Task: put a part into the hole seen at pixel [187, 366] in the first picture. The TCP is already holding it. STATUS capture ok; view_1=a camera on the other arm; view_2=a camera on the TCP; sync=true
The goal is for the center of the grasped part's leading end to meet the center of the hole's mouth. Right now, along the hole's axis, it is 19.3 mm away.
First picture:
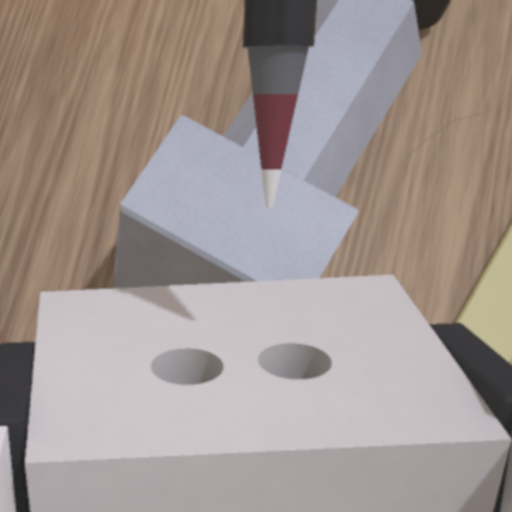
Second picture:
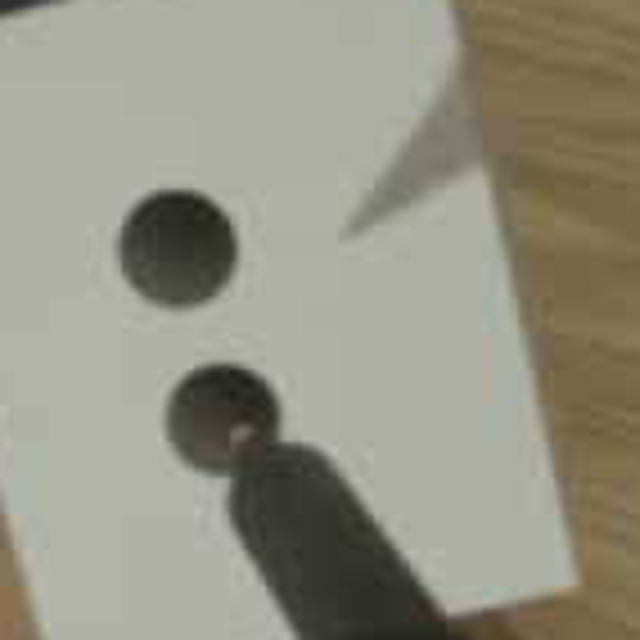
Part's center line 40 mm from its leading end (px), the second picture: [353, 603]
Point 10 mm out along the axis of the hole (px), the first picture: [187, 295]
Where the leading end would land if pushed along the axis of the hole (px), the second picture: [258, 364]
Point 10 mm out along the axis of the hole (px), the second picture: [165, 279]
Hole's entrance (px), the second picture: [177, 249]
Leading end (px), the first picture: [269, 207]

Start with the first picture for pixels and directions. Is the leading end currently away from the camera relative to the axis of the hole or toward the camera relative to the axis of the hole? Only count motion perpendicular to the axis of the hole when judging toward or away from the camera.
Away

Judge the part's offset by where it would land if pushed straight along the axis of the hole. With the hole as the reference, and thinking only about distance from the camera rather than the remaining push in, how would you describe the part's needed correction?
Closer to the camera

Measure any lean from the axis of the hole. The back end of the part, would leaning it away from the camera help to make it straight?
No

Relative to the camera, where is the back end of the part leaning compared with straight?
Away from the camera
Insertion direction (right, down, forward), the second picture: [0.09, -0.43, 0.90]
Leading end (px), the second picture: [240, 432]

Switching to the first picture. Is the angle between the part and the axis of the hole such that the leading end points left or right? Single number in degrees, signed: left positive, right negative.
0.2
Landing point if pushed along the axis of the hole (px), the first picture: [260, 347]
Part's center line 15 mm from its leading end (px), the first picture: [276, 74]
